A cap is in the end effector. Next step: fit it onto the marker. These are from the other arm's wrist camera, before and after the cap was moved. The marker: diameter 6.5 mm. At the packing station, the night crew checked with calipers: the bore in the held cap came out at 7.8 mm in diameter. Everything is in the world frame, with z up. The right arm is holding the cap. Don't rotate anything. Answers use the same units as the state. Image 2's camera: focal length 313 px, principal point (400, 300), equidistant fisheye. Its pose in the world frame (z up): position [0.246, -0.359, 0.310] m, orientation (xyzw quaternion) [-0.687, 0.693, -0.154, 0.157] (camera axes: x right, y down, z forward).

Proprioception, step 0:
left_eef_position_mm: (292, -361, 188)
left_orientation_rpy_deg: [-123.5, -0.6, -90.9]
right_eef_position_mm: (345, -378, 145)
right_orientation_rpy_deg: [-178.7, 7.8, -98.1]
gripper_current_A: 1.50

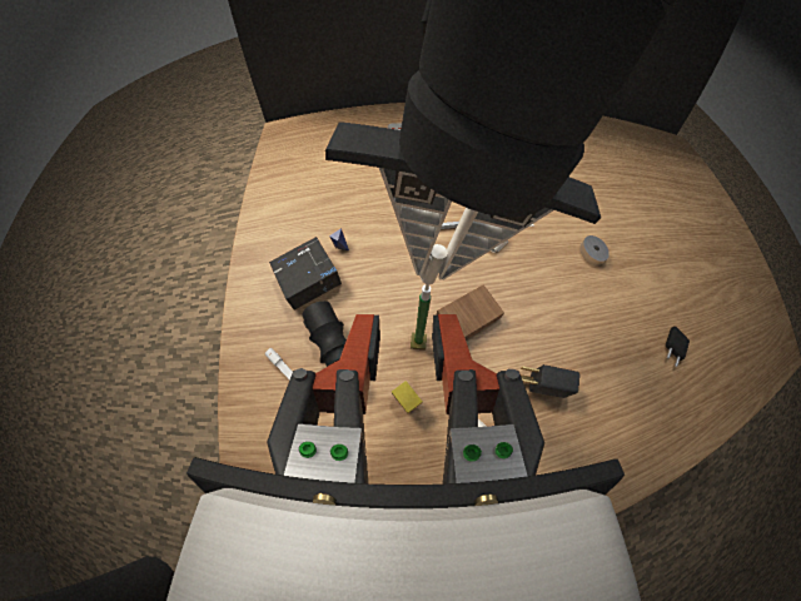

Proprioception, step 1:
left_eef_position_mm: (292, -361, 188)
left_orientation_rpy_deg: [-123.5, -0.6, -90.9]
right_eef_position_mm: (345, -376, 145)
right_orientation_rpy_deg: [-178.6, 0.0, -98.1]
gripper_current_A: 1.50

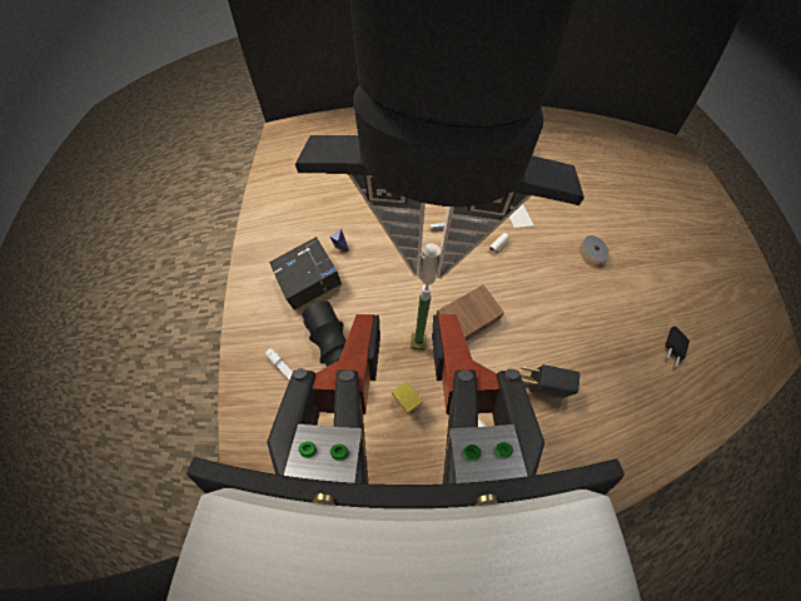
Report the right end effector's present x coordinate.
345
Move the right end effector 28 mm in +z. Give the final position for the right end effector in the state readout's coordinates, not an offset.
(345, -376, 173)
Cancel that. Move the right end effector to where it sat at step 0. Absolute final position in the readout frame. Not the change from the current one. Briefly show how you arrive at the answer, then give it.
Now at (345, -376, 145)
Move by (0, -2, 0)
x: 345 + 0 = 345
y: -376 - 2 = -378
z: 145 + 0 = 145
Final answer: (345, -378, 145)
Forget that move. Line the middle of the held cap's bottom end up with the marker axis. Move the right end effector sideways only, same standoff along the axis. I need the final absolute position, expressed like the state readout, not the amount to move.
(345, -376, 145)
